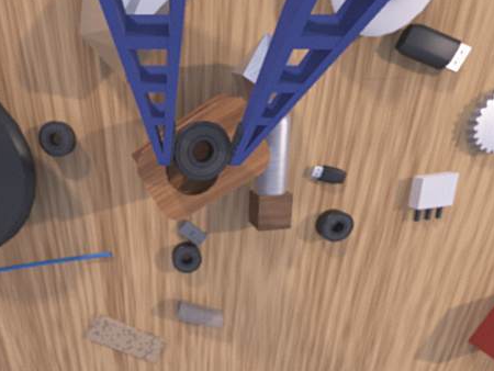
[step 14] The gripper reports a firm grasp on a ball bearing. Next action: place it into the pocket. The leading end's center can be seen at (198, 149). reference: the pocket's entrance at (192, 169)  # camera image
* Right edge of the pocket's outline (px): (219, 169)
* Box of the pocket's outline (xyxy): [166, 141, 219, 195]
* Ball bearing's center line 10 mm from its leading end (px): (202, 151)

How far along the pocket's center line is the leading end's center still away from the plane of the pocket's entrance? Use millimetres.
Unclear when looking along the axis: about 0 to 9 mm. A side view would settle it.
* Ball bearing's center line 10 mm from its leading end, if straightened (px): (201, 151)
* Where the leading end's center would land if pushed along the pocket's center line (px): (198, 149)

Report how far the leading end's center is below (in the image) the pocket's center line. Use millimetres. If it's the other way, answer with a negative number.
-8.9

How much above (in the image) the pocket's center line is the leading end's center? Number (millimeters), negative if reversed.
8.9

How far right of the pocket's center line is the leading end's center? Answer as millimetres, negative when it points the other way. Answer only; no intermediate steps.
2.0

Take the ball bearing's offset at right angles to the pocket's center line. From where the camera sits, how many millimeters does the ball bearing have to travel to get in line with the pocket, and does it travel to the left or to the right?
2.0 mm, to the left

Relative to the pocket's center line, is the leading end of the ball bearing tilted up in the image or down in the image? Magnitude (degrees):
0 degrees
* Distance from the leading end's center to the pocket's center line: 9.2 mm
